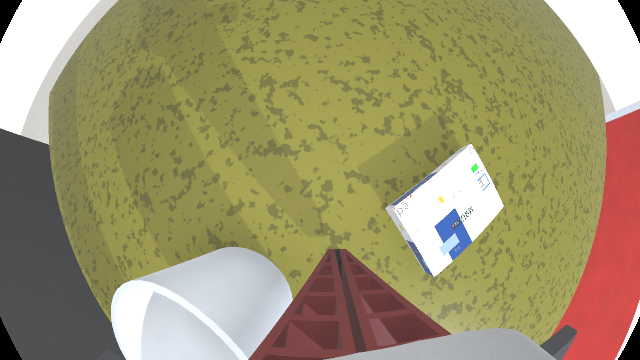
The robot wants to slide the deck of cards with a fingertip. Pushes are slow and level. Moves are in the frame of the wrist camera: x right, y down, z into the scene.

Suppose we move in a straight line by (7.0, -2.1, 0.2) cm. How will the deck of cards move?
It slides along with almost no turn.

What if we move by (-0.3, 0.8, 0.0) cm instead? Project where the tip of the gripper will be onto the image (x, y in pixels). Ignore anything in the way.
(332, 270)
